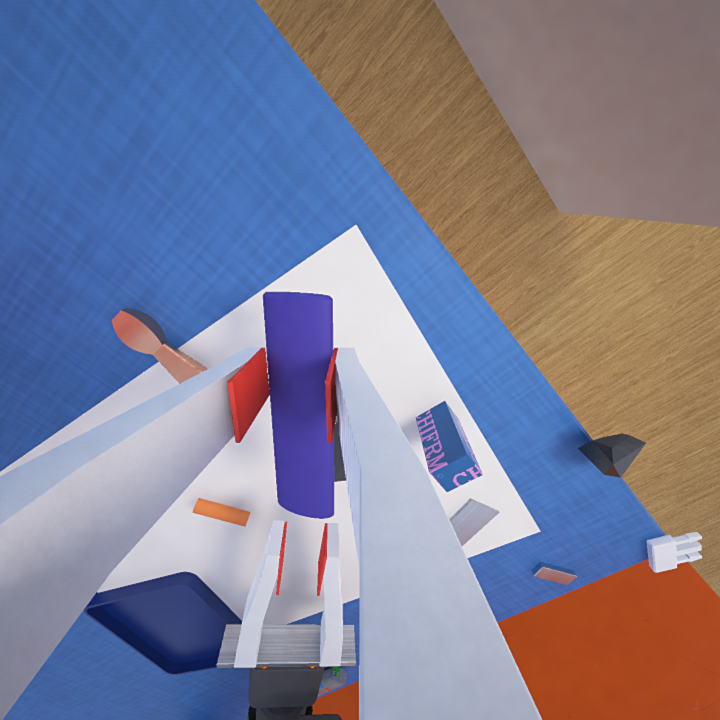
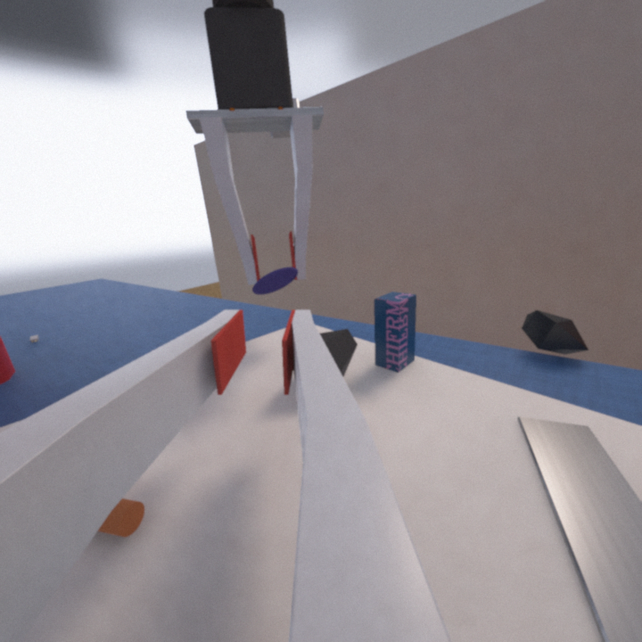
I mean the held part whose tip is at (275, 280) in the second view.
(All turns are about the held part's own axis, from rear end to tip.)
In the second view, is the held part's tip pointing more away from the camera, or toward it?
Toward
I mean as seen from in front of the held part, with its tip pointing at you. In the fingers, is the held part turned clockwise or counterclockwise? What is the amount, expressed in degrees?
Counterclockwise, 19.7 degrees
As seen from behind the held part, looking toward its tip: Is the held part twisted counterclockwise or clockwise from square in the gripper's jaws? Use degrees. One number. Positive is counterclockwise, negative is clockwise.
-19.7
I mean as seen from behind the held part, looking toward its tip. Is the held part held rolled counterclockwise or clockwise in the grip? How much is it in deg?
Clockwise, 19.7 degrees
